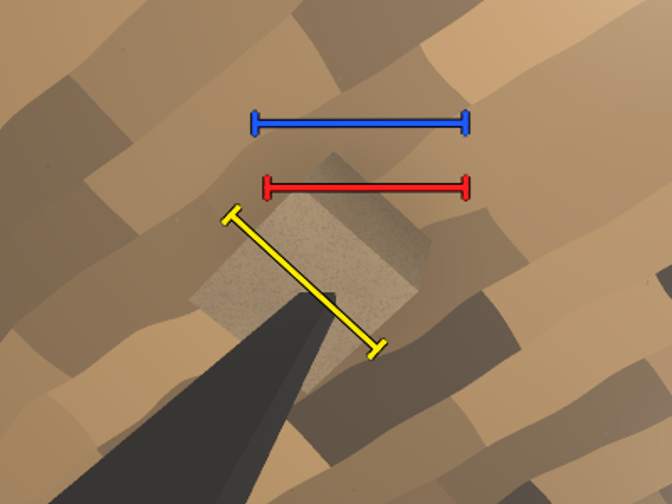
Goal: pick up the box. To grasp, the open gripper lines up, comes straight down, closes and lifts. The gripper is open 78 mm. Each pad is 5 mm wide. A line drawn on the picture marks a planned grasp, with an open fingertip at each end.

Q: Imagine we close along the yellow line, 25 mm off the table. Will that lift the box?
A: Yes
